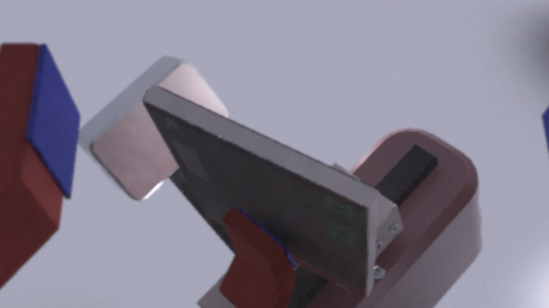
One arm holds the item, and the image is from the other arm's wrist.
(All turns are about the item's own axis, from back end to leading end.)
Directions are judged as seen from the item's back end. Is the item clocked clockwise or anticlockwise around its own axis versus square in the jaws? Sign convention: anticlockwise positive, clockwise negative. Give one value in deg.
-15
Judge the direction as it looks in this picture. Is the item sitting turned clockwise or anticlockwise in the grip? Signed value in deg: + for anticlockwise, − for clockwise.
15
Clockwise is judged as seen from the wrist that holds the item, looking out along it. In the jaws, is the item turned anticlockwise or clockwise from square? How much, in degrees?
clockwise, 15 degrees
